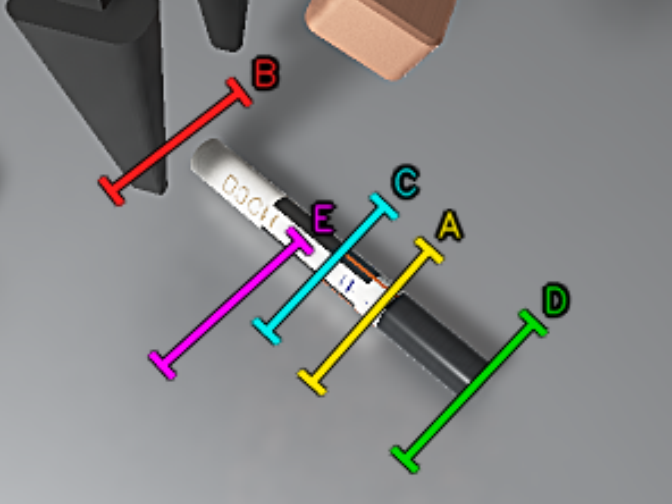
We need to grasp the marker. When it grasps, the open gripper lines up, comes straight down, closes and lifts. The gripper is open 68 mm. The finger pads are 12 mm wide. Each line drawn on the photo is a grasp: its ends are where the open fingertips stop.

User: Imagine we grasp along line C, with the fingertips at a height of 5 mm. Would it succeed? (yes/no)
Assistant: yes
